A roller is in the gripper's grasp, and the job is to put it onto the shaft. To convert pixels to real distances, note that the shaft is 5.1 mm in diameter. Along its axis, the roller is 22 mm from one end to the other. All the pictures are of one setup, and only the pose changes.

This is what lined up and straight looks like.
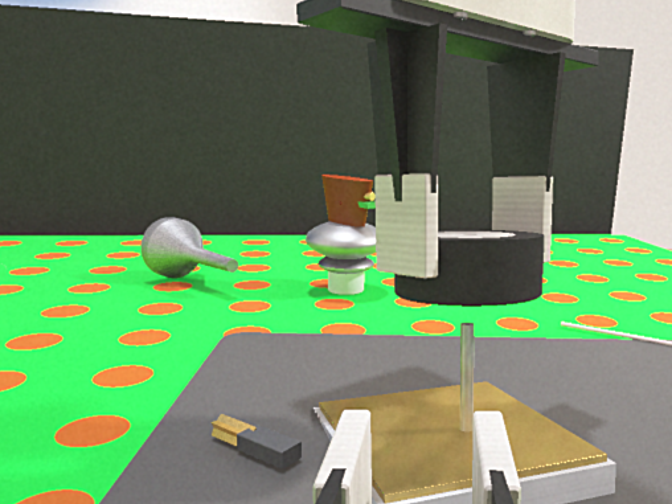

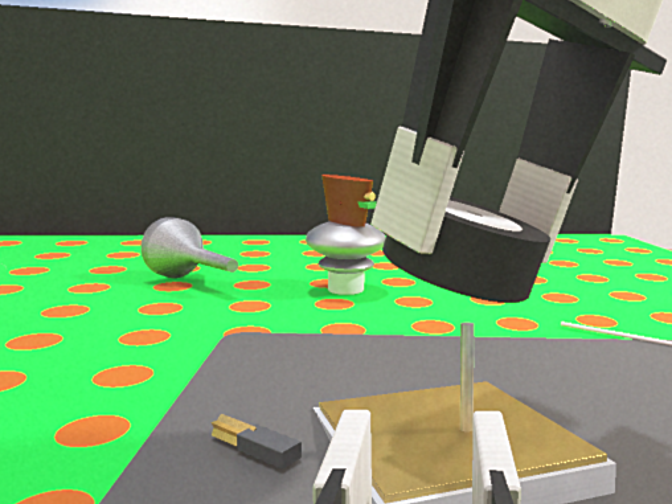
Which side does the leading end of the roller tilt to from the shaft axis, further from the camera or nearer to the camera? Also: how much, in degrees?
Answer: 6 degrees further
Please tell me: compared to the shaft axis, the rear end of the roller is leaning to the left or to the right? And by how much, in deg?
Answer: 17 degrees right
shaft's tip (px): (467, 323)
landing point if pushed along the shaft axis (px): (455, 328)

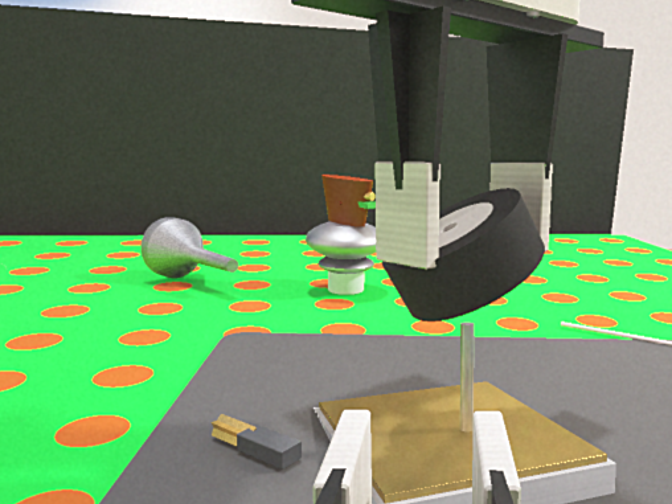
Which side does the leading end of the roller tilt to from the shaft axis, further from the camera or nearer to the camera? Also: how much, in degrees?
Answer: 15 degrees further
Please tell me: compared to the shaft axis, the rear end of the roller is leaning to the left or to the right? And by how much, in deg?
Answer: 26 degrees left
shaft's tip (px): (467, 323)
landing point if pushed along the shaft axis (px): (475, 325)

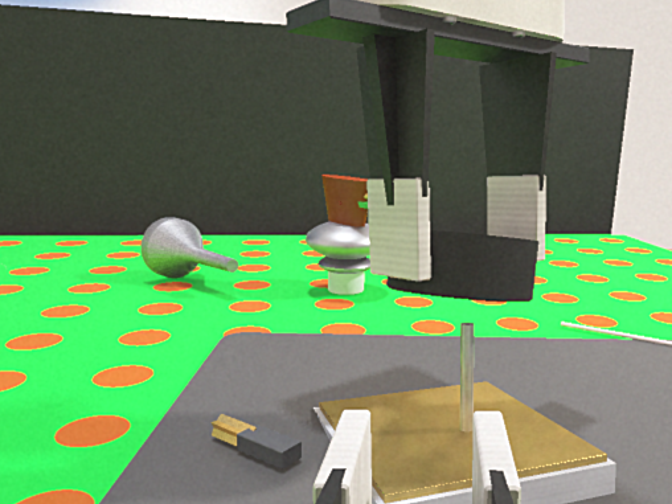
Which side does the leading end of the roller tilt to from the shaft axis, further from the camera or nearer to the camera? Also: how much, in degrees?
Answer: 6 degrees nearer
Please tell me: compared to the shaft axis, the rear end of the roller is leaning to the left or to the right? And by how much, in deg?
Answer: 5 degrees right
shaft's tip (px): (467, 323)
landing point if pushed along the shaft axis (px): (458, 322)

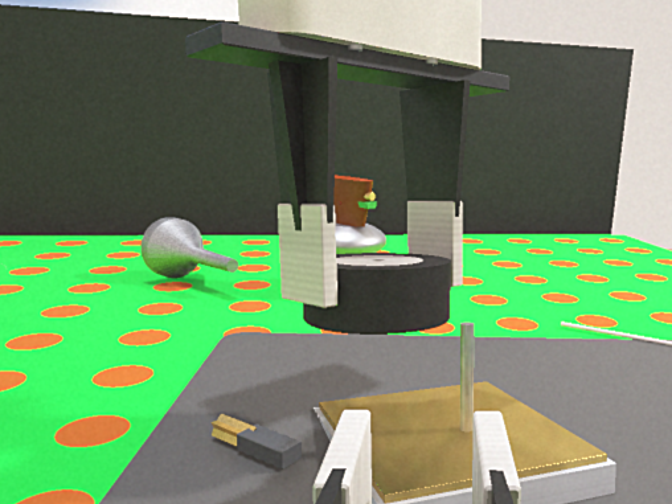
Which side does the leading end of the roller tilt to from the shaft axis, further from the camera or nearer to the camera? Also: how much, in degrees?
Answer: 0 degrees
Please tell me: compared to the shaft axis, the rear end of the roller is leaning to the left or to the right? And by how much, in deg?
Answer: 0 degrees
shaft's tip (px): (467, 323)
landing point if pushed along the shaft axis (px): (377, 323)

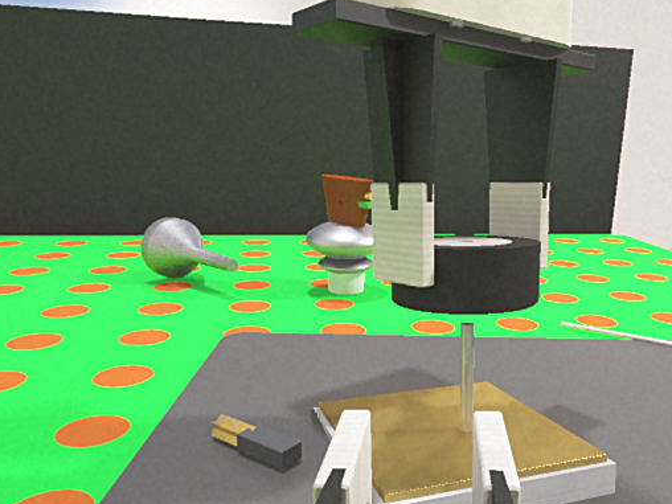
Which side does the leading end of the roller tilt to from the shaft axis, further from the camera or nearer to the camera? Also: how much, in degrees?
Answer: 1 degree further
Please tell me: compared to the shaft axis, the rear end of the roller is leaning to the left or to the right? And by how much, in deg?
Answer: 0 degrees
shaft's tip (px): (467, 323)
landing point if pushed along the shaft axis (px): (464, 323)

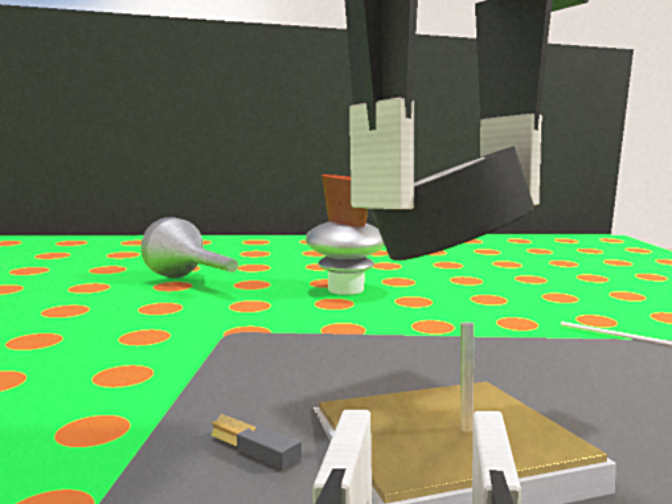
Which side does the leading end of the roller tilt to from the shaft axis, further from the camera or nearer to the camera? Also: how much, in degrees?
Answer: 4 degrees further
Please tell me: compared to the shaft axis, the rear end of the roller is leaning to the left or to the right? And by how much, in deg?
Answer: 20 degrees left
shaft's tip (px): (467, 323)
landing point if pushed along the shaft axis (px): (460, 326)

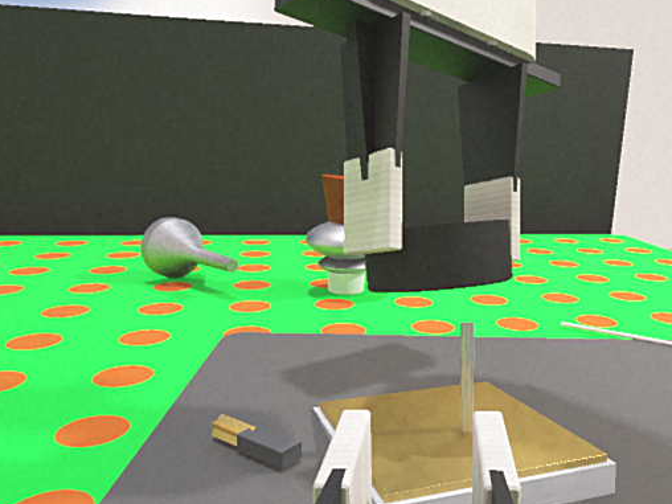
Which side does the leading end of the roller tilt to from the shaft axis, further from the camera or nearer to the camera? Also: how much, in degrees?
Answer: 4 degrees nearer
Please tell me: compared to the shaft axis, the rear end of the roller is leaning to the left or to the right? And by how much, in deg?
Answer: 5 degrees left
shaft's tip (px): (467, 323)
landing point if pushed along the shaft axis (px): (439, 321)
